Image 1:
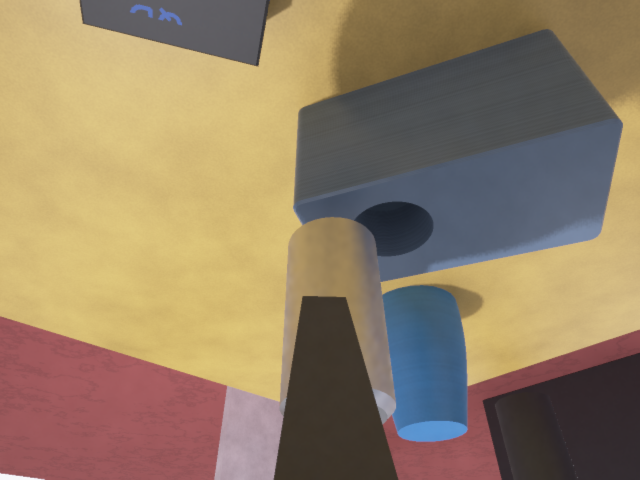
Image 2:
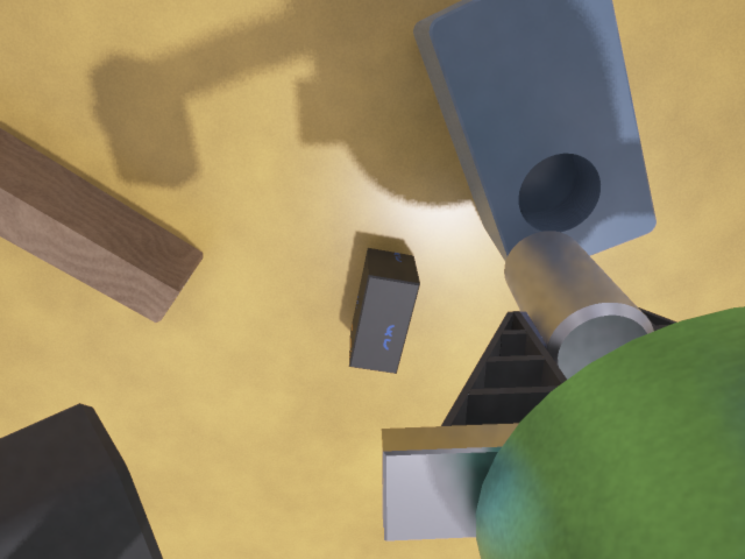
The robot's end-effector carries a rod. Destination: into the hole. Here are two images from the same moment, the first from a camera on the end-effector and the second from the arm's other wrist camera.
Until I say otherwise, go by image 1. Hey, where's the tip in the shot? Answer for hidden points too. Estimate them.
(331, 242)
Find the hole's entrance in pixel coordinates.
(391, 230)
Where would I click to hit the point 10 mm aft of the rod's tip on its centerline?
(332, 271)
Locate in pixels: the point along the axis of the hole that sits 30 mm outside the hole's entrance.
(403, 317)
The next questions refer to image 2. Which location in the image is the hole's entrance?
(559, 194)
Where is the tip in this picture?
(541, 265)
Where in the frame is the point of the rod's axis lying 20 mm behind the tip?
(562, 295)
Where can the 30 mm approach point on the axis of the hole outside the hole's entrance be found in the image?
(600, 228)
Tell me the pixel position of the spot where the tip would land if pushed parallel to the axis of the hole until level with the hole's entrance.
(531, 251)
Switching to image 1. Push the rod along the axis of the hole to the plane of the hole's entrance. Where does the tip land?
(331, 214)
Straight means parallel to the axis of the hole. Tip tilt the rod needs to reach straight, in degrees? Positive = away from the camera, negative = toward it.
-2°
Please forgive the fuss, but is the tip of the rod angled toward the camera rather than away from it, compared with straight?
No
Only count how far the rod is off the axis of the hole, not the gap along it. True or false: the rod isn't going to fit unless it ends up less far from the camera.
False
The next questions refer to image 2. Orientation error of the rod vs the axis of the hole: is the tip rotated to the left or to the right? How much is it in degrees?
2° right
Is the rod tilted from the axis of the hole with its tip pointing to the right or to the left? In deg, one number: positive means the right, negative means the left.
2
